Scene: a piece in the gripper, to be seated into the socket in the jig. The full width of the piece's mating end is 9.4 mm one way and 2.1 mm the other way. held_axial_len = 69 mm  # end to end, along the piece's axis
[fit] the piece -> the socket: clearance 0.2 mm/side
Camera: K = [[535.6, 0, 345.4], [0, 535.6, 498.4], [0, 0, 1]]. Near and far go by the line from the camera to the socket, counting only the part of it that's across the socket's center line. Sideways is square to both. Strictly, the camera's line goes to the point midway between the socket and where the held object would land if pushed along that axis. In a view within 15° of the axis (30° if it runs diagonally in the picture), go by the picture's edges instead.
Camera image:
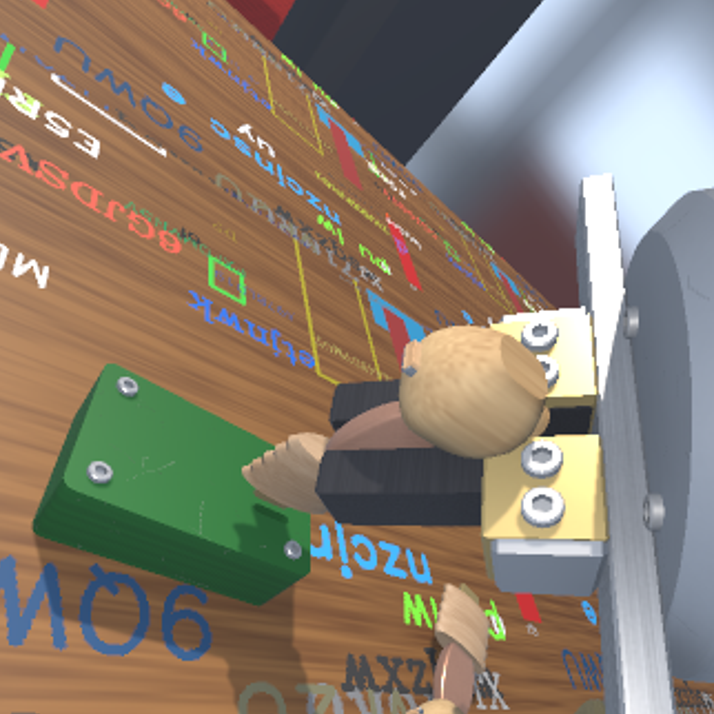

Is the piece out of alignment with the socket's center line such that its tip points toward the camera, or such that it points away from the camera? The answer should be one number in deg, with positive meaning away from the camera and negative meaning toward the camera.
+14

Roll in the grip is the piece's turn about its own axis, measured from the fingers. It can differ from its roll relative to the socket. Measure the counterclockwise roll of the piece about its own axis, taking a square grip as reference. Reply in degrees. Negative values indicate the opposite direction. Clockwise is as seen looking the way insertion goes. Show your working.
Across its tip, its midline runs from [254, 491] to [285, 506]
Square in the fingers, that would run from [254, 491] to [285, 506]
So it's rolled about 0°
So: 0

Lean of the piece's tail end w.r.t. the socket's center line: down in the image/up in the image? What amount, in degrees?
down, 8 degrees

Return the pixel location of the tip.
[270, 499]

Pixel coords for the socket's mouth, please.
[271, 513]

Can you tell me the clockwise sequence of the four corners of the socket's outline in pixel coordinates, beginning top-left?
[254, 502], [288, 517], [288, 525], [254, 510]

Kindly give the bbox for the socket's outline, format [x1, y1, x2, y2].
[254, 502, 288, 525]

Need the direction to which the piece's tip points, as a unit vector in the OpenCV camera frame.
[-0.62, 0.27, 0.74]

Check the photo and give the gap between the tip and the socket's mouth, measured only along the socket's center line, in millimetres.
2.5 mm

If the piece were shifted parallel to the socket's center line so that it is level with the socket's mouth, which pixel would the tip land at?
[264, 504]

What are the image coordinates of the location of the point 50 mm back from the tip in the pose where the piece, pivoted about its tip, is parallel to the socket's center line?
[426, 363]

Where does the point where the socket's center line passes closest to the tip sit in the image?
[278, 508]

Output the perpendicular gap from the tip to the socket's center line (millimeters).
2.9 mm

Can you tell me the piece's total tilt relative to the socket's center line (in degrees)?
16 degrees
